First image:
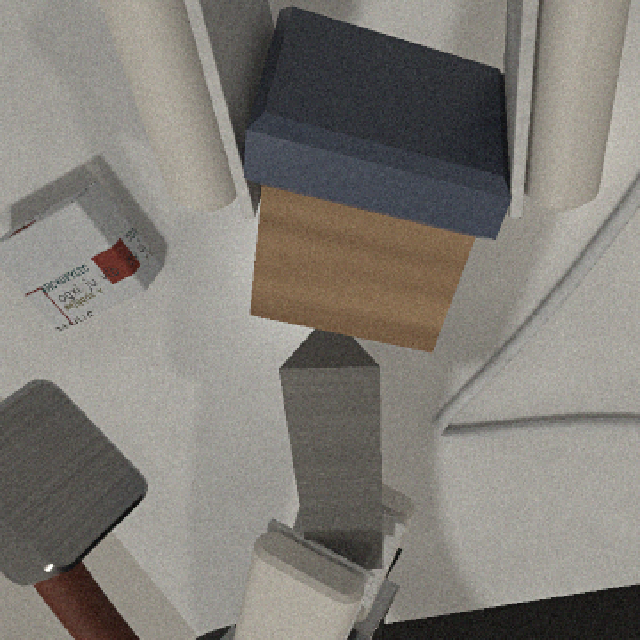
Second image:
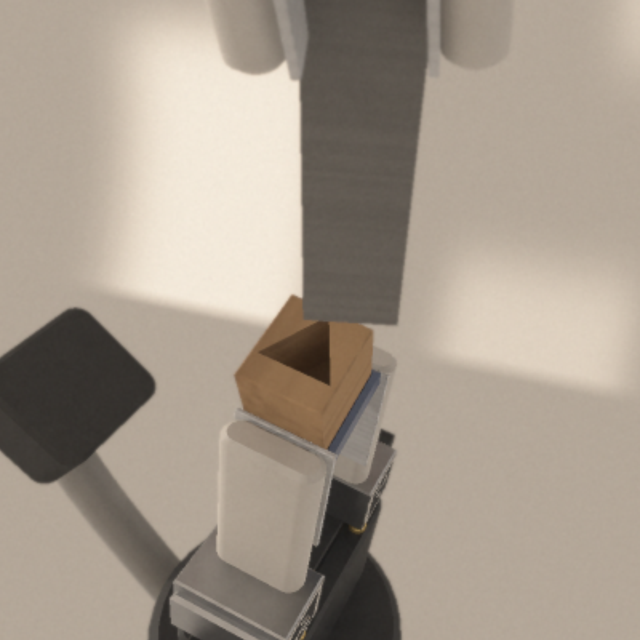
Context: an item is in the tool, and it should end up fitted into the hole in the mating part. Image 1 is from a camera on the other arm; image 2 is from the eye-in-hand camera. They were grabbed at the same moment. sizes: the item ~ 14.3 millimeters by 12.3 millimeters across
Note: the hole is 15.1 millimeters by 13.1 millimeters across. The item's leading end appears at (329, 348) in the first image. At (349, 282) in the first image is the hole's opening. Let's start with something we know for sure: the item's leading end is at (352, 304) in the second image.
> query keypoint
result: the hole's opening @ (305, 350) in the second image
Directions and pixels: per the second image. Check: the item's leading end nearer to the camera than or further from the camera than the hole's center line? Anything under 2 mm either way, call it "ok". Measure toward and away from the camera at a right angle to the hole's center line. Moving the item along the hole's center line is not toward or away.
Nearer
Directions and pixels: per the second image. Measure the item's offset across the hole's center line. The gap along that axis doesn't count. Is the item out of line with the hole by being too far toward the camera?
Yes
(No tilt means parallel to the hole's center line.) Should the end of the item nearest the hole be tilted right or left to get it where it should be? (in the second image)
right
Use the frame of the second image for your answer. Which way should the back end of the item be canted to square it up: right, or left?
It should be canted left.
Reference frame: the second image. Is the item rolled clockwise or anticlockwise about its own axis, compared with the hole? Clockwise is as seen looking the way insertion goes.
Anticlockwise
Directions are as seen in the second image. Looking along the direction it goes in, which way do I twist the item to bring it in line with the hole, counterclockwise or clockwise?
Twist it 24.3° clockwise.
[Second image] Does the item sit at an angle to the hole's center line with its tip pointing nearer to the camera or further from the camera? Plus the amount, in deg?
Nearer, 13.0 degrees
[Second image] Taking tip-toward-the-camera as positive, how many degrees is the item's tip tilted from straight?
13.0 degrees
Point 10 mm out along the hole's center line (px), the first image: (336, 341)
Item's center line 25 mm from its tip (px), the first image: (338, 460)
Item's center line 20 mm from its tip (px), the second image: (357, 195)
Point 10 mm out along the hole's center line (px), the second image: (302, 320)
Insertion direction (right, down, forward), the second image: [-0.08, 0.55, 0.83]
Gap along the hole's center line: 21.4 mm
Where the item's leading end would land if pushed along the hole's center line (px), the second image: (351, 371)
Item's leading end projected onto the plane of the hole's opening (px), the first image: (355, 230)
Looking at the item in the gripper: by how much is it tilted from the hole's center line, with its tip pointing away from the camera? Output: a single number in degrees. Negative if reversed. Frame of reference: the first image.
3.8
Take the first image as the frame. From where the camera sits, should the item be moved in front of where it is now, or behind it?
in front
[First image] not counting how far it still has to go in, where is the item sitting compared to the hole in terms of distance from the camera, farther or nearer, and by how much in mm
farther, 9.4 mm
